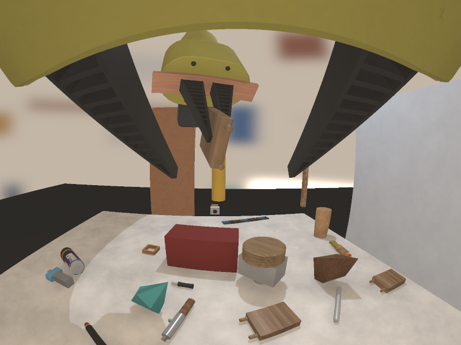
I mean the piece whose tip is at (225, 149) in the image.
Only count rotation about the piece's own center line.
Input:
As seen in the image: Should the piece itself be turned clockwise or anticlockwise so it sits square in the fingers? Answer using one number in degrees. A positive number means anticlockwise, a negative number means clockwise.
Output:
4

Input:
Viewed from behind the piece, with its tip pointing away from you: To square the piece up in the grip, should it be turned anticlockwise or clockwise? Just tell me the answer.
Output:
Clockwise
